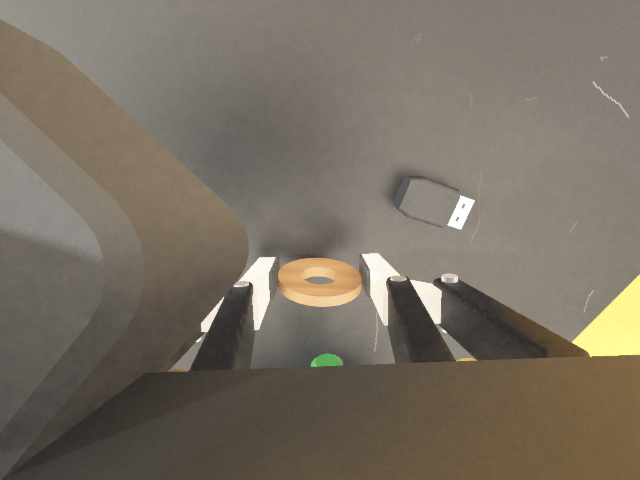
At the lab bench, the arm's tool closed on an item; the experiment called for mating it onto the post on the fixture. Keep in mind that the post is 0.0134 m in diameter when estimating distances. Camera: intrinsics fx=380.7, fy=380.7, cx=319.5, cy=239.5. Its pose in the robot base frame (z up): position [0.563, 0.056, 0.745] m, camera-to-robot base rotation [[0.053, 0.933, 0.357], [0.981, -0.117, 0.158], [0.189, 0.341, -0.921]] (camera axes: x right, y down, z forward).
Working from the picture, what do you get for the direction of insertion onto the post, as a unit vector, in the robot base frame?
[1.00, 0.04, 0.00]
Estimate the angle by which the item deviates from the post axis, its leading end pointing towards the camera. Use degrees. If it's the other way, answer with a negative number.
-1
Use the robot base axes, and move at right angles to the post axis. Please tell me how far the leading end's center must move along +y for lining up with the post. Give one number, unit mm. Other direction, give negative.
-1.4
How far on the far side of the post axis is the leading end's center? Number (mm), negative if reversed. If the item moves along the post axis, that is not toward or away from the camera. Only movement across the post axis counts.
8.3
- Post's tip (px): [326, 361]
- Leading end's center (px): [319, 285]
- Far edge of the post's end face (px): [325, 353]
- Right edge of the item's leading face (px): [360, 285]
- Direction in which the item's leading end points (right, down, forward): [-0.05, 0.93, 0.37]
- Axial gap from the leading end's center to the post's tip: 31.0 mm
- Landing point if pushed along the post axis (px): [325, 348]
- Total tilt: 8°
